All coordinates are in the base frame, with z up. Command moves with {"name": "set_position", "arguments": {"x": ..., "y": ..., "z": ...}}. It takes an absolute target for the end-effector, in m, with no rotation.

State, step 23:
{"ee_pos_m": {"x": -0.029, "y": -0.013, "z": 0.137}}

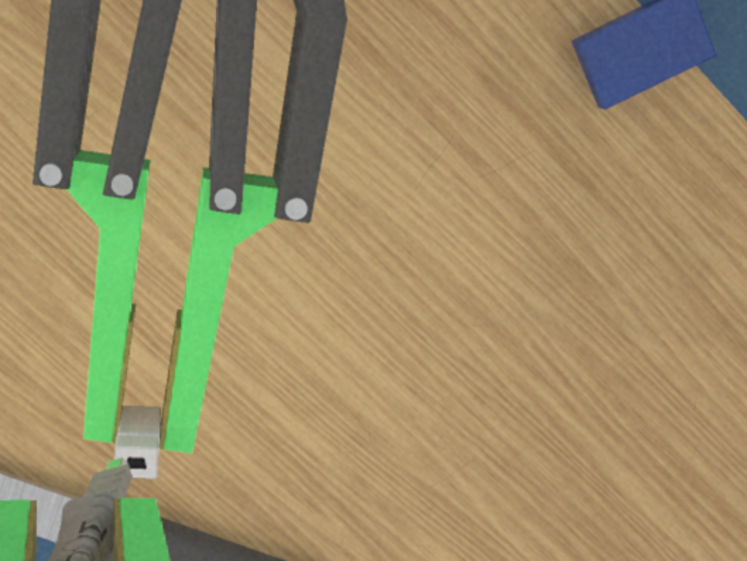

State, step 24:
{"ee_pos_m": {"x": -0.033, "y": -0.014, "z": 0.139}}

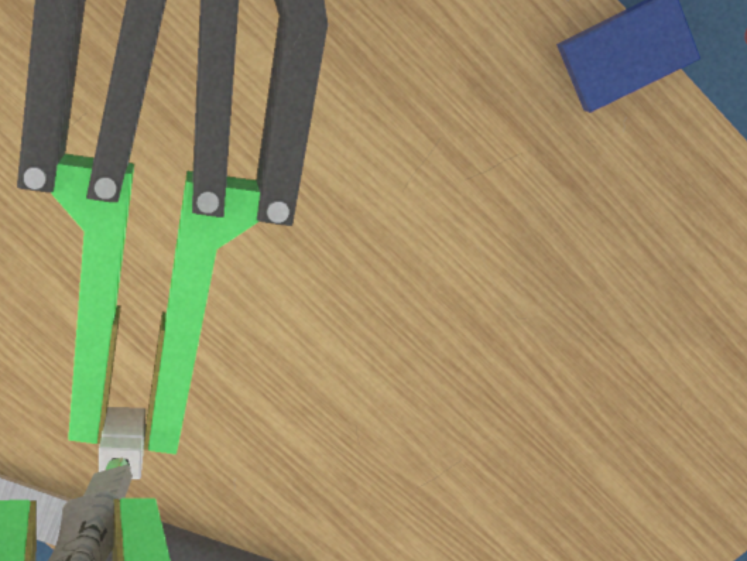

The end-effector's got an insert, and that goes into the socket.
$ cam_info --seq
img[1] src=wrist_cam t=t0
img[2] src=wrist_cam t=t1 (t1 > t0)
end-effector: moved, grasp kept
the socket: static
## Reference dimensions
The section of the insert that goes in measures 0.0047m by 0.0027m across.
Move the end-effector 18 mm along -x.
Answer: {"name": "set_position", "arguments": {"x": -0.051, "y": -0.014, "z": 0.139}}

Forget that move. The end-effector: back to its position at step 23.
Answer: {"name": "set_position", "arguments": {"x": -0.029, "y": -0.013, "z": 0.137}}
